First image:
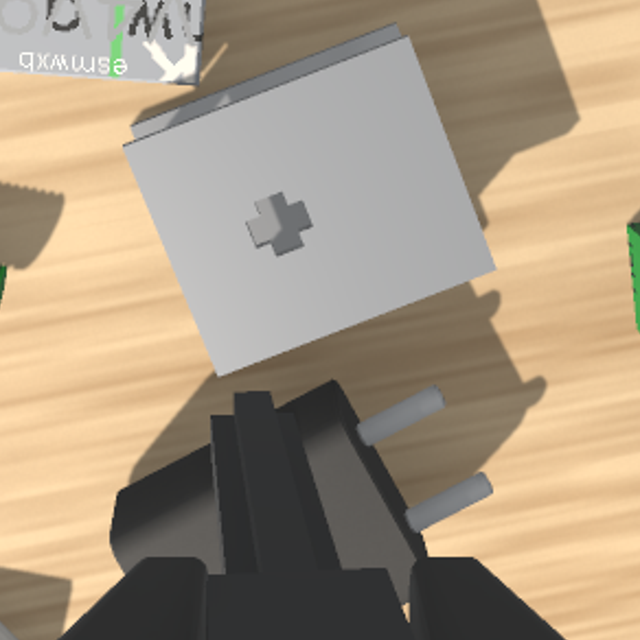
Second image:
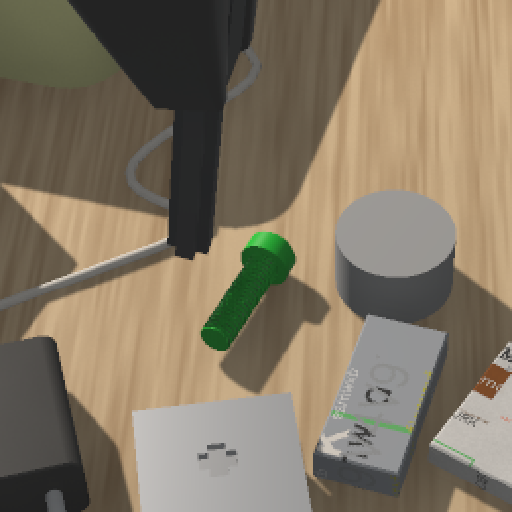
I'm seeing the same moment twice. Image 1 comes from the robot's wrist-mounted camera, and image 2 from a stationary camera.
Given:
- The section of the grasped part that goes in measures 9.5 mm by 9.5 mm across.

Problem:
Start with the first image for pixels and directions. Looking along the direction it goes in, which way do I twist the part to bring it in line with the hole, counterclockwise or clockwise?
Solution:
Twist it 21° counterclockwise.

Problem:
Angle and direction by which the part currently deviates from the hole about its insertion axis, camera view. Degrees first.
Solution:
21° clockwise

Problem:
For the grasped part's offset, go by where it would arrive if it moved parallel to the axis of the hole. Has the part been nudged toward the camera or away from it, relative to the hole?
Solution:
Away from it

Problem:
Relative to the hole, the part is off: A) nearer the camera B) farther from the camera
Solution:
B

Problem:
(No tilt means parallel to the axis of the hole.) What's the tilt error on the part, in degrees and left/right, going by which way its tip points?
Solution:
3° left

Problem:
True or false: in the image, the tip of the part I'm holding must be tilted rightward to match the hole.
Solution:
True

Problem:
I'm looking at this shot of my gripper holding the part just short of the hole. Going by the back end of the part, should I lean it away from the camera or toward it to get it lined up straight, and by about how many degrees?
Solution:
Away from the camera, 7°

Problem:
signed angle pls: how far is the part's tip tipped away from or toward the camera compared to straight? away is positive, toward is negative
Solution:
+7°

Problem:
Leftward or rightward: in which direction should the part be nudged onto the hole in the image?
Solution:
Rightward

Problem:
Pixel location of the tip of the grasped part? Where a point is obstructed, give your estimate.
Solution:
(251, 430)

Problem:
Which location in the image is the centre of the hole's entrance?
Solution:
(279, 224)

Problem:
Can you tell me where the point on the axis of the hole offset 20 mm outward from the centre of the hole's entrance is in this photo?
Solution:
(283, 258)

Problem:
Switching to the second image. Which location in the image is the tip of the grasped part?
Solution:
(189, 244)

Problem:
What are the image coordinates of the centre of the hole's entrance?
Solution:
(217, 459)

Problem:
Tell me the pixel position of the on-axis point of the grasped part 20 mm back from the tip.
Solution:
(193, 187)

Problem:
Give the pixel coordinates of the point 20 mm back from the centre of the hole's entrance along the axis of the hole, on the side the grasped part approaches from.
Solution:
(213, 413)

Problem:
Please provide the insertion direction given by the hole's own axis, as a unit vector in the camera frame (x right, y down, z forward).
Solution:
[0.04, 0.66, 0.75]

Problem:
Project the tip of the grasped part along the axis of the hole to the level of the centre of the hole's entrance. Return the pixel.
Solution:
(209, 440)

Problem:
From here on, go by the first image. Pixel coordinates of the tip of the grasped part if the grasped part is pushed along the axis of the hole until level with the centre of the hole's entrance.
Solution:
(245, 247)

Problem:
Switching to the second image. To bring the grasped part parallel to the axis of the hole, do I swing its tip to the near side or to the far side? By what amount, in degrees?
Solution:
5° to the near side

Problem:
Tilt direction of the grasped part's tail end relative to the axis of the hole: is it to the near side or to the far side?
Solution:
near side
